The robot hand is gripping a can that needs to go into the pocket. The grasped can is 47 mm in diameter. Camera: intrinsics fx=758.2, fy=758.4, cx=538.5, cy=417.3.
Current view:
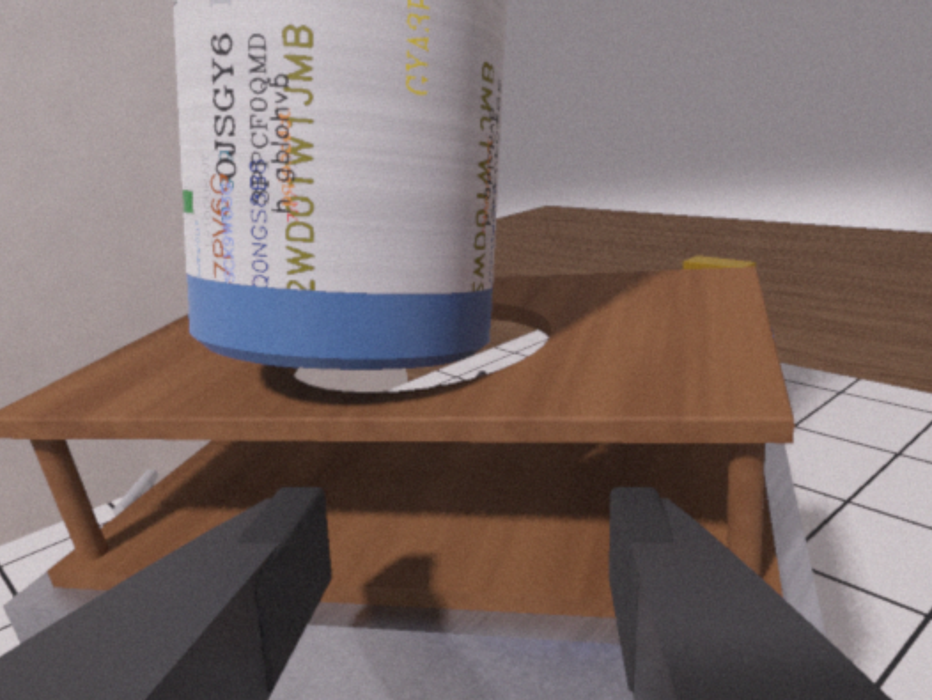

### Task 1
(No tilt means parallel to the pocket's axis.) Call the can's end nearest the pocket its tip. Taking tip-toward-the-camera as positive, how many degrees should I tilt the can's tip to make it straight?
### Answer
-8 degrees
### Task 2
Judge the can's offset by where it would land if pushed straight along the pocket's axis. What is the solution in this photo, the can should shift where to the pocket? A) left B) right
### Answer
B
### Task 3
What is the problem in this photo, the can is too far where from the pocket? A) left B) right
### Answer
A
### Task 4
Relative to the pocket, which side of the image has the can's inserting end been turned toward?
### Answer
Left
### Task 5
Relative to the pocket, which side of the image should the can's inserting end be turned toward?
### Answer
Right
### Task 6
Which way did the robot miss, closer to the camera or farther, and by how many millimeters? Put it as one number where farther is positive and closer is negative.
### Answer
-11.8 mm
